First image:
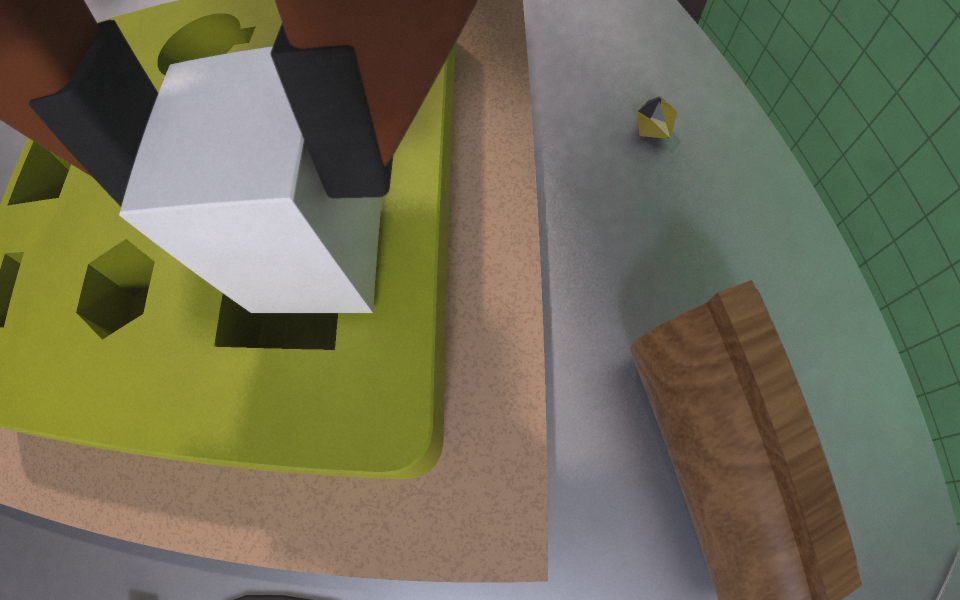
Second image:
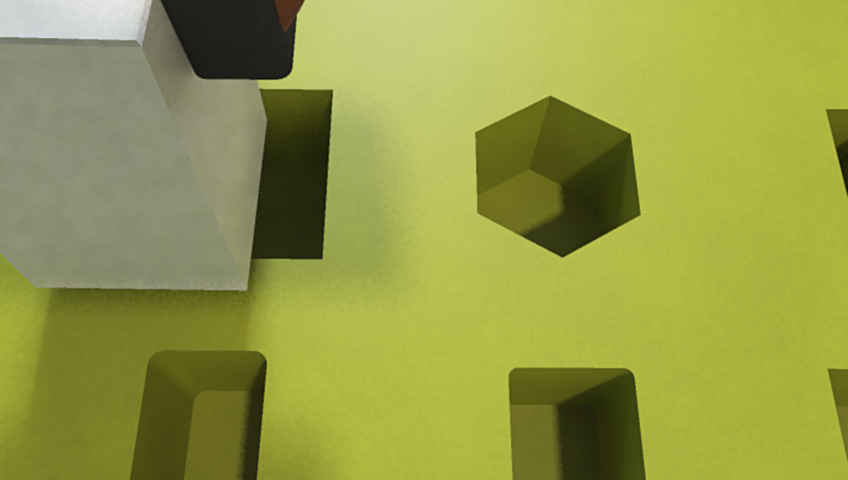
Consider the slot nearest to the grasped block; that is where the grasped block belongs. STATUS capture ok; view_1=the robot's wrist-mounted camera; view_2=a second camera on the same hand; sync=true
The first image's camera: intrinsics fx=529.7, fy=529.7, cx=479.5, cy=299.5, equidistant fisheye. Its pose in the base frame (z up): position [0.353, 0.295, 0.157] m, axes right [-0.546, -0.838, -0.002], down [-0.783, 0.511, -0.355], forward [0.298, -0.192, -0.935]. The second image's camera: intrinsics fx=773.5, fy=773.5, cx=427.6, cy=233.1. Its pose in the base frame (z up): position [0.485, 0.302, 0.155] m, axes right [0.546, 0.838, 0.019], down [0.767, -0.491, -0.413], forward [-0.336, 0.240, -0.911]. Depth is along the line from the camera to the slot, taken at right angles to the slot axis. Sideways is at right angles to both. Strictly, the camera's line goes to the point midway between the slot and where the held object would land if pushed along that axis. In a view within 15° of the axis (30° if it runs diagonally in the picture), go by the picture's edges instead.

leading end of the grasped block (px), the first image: [316, 252]
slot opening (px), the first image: [279, 286]
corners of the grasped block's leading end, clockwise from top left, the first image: [269, 199], [382, 194], [373, 313], [251, 313]
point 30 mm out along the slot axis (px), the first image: [228, 226]
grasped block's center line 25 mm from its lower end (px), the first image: [279, 203]
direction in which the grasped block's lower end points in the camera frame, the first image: [0.02, 0.30, 0.95]
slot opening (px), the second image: [231, 169]
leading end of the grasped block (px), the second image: [159, 199]
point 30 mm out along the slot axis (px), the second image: [180, 52]
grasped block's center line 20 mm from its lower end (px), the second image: [117, 122]
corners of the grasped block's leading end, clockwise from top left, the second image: [80, 117], [267, 121], [247, 291], [36, 288]
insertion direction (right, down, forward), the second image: [-0.02, 0.41, 0.91]
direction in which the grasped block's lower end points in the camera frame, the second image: [-0.04, 0.46, 0.89]
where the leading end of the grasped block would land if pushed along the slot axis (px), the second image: [165, 208]
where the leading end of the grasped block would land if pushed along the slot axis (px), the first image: [320, 258]
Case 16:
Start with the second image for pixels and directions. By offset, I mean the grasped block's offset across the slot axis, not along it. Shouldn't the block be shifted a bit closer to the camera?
No
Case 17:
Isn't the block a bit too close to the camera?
Yes
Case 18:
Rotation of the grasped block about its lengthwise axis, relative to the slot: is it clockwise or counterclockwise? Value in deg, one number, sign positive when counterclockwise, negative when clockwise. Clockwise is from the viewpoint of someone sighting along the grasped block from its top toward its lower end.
0.0
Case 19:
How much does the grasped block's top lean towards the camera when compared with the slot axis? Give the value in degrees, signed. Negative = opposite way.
-2.1
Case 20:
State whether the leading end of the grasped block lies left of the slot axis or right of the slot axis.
left
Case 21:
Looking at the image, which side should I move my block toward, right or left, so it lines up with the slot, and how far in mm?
Right, 11.9 mm
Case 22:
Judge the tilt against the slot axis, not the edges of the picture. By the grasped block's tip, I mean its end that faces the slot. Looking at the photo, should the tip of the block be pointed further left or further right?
It should be pointed further right.
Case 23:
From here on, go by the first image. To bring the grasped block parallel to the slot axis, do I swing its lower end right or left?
left
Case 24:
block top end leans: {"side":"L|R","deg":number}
{"side":"L","deg":2.8}
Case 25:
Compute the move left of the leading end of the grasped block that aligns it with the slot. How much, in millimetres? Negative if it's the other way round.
11.9
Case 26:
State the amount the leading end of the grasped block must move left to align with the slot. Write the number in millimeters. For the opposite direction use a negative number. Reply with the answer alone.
11.9
